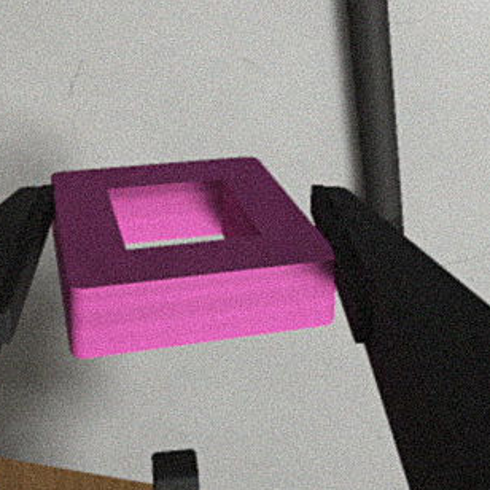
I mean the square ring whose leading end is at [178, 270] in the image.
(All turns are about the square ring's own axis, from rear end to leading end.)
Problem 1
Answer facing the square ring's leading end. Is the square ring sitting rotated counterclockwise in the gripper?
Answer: No

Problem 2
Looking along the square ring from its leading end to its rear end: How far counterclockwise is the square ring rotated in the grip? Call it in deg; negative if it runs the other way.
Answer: -13.3
